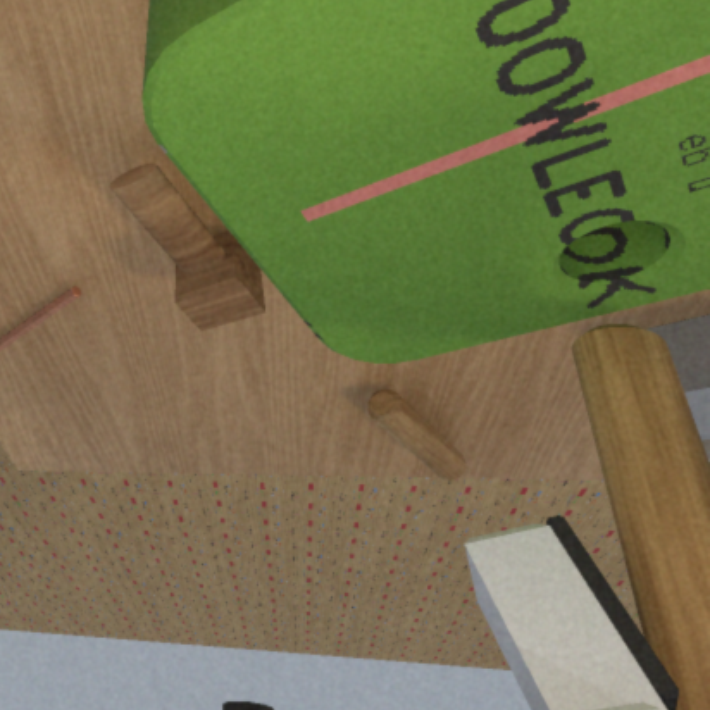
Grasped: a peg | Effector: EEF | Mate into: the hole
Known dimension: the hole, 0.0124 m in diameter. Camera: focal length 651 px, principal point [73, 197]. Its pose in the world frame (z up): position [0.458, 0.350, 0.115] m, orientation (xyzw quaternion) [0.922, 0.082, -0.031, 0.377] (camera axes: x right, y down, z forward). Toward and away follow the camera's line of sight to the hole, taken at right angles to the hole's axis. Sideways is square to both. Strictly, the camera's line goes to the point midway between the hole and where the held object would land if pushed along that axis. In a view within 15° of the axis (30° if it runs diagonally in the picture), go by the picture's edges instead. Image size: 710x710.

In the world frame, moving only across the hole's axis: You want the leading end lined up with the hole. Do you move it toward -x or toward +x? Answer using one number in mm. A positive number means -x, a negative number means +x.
8.8
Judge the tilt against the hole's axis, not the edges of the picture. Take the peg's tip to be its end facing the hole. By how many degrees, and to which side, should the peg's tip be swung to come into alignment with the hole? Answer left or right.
9 degrees, left
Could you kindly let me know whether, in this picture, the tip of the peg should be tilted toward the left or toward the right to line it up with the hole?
The tip should be tilted toward the left.
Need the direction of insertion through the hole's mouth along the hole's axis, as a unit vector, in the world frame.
[0.00, 0.00, -1.00]
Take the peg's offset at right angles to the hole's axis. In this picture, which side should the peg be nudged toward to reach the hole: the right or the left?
It should be nudged toward the right.
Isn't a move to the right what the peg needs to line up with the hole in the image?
Yes
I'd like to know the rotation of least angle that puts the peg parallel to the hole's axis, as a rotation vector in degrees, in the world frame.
[-5, 8, 0]
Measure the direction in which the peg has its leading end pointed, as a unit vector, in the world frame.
[0.14, 0.09, -0.99]
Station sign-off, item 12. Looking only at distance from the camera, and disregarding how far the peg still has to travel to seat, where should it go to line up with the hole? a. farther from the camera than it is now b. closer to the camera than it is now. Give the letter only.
b
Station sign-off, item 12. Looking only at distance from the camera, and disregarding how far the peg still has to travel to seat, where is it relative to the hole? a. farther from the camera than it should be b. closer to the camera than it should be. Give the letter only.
a
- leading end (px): [614, 337]
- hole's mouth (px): [617, 258]
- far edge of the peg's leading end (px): [622, 350]
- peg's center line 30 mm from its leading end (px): [681, 557]
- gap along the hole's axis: 1.7 mm
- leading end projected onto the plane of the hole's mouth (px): [609, 328]
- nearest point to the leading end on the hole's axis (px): [623, 268]
